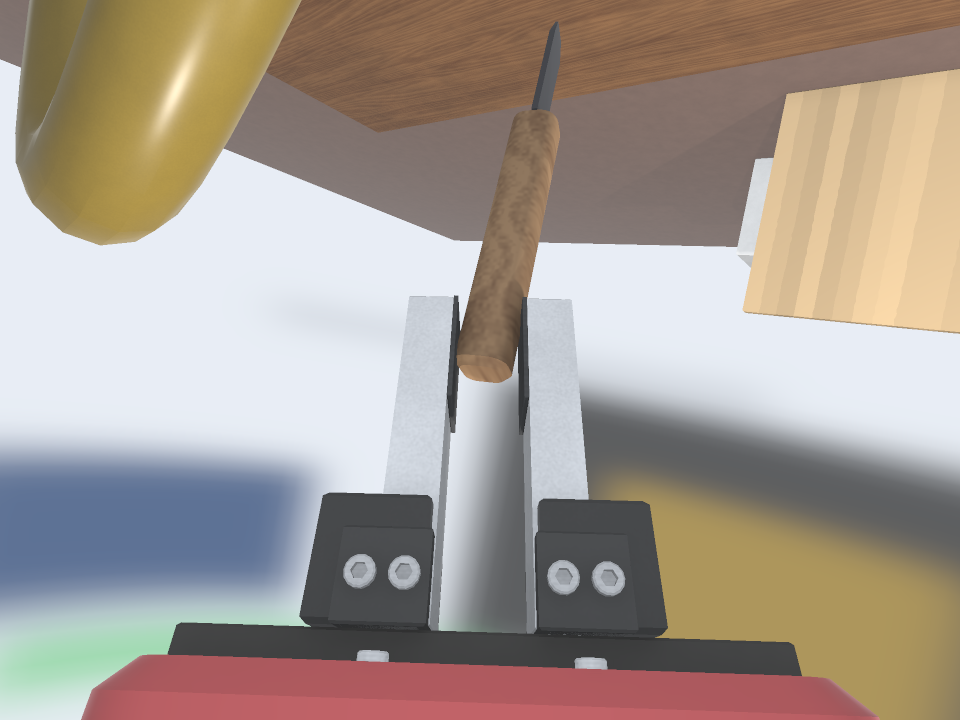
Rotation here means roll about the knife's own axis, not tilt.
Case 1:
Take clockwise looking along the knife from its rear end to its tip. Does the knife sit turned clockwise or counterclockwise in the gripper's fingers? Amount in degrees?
counterclockwise, 15°
